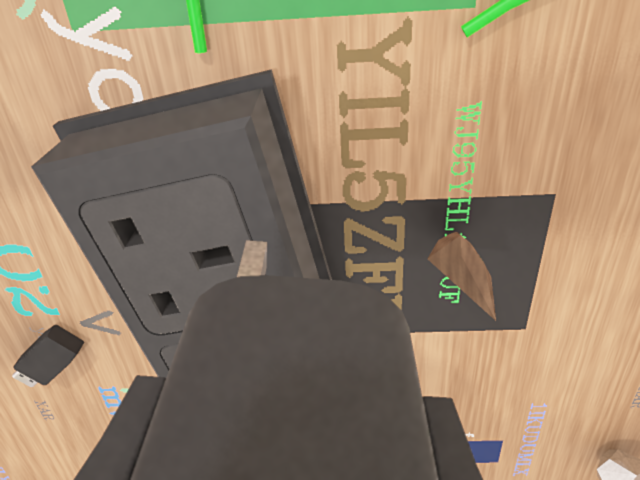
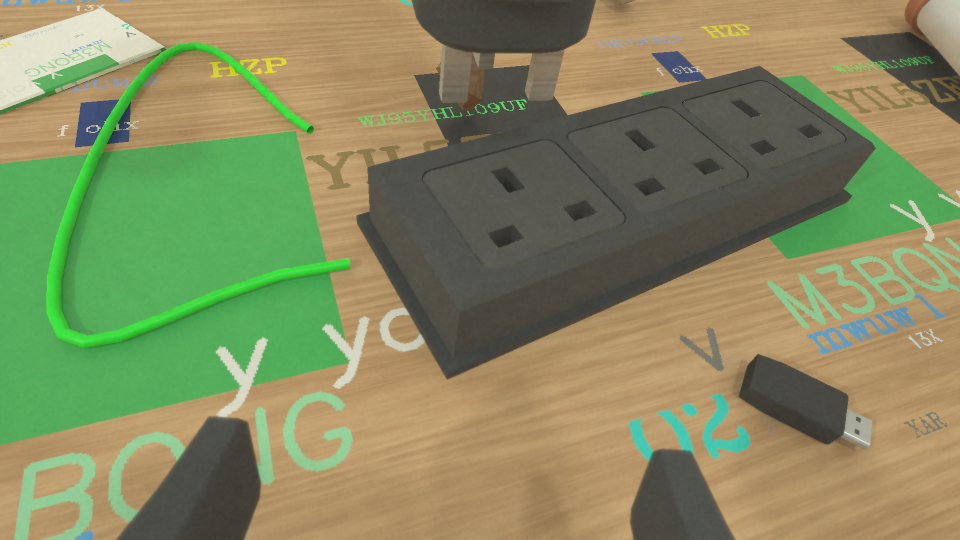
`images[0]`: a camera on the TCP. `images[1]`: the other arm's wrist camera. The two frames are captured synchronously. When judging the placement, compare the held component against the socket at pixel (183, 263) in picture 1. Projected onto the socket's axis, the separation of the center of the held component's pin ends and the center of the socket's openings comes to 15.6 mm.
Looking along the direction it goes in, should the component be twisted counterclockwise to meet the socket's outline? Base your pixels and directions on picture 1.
Yes.
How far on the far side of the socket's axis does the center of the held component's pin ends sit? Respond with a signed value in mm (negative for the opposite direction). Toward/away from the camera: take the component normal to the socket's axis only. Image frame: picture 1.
-11
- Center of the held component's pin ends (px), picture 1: [301, 299]
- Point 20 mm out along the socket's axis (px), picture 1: [159, 321]
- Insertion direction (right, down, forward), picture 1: [0.02, -0.55, 0.83]
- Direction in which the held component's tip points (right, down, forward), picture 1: [0.02, -0.55, 0.84]
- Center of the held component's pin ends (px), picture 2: [488, 77]
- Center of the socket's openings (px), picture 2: [523, 196]
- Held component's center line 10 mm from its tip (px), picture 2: [493, 40]
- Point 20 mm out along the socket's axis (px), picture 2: [539, 130]
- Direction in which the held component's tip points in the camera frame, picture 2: [-0.11, 0.64, 0.76]
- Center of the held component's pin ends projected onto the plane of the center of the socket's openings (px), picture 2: [481, 127]
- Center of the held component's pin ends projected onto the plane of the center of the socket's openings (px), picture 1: [305, 256]
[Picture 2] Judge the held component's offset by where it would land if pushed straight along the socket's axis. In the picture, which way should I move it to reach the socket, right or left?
right
